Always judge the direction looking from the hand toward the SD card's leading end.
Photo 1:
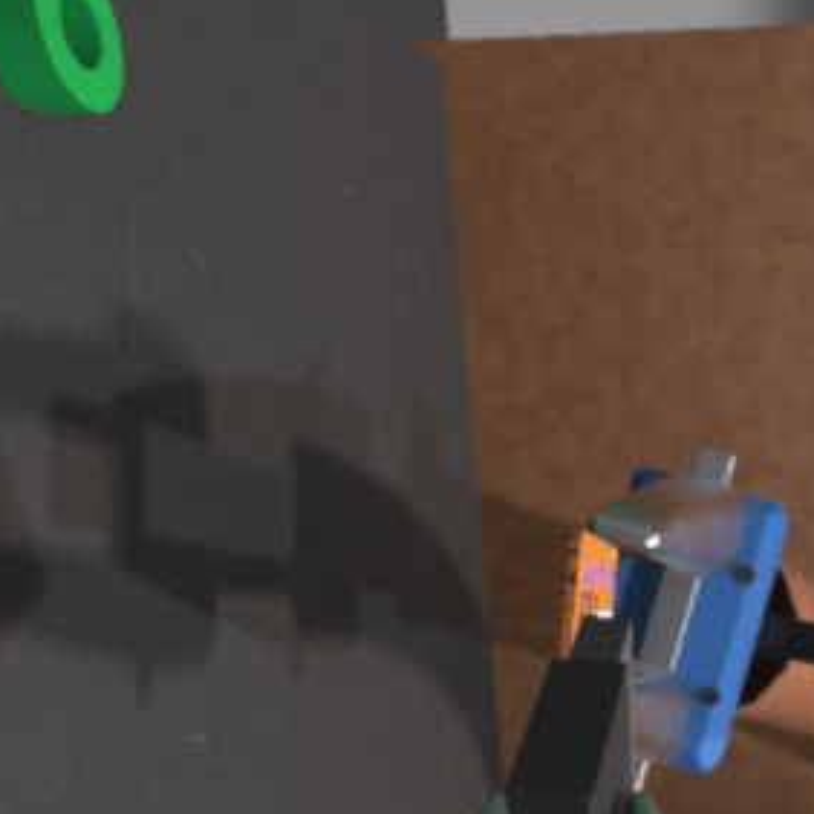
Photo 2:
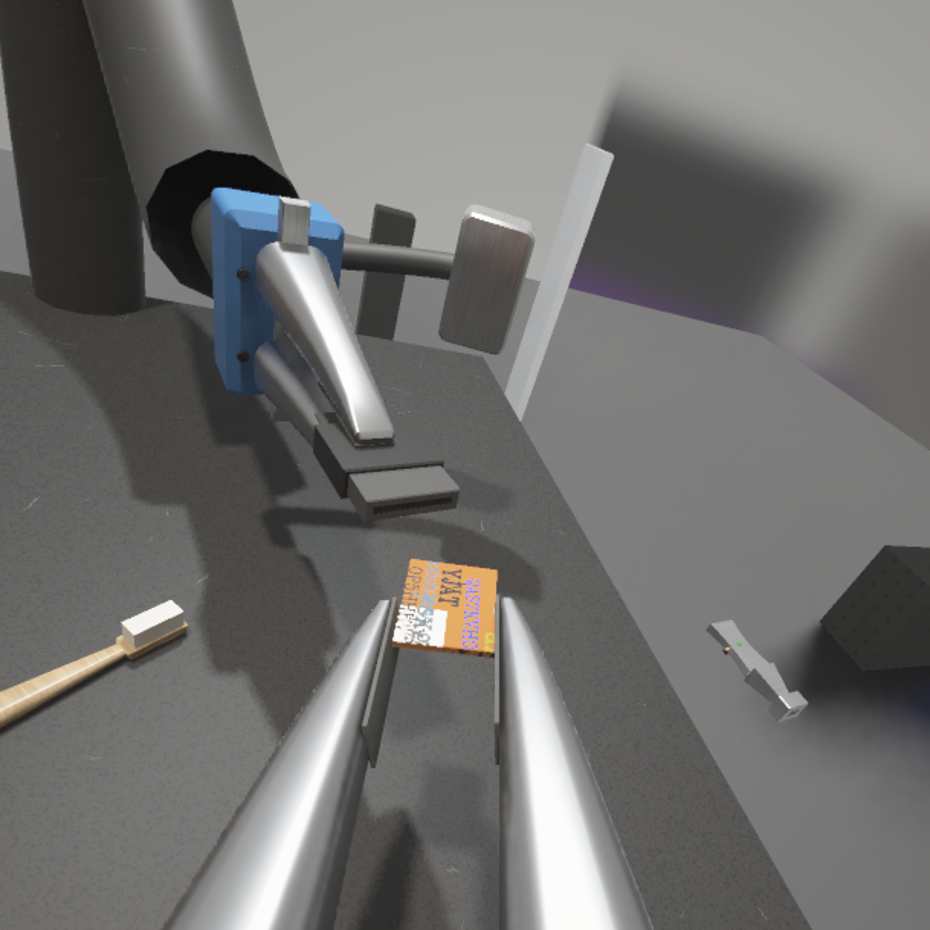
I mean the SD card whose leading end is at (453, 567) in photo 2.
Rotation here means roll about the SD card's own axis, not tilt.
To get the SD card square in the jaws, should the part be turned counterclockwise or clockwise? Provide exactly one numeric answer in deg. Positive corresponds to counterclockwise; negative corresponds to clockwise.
10
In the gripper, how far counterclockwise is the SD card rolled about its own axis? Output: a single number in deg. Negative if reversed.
-10
